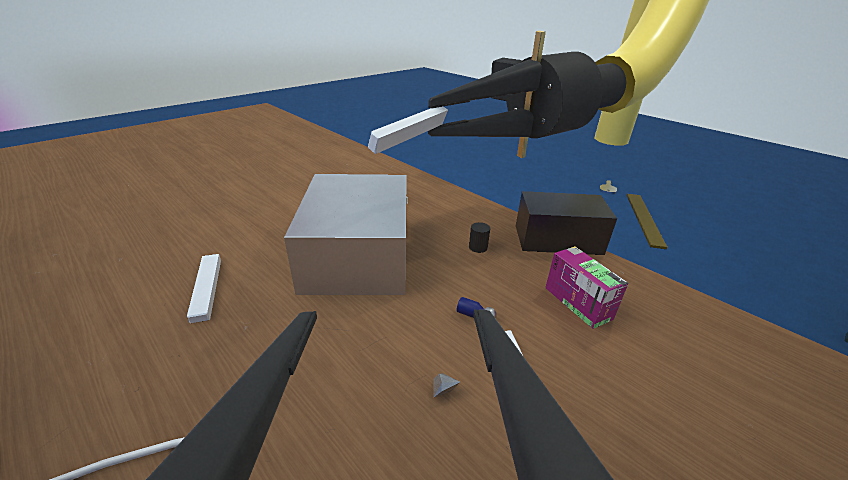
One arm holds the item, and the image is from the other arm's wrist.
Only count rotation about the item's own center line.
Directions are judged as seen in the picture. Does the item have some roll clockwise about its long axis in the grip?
yes
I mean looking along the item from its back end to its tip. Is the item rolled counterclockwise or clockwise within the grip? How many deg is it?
counterclockwise, 22°
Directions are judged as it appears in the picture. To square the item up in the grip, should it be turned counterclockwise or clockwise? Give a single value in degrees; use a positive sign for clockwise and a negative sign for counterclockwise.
-22
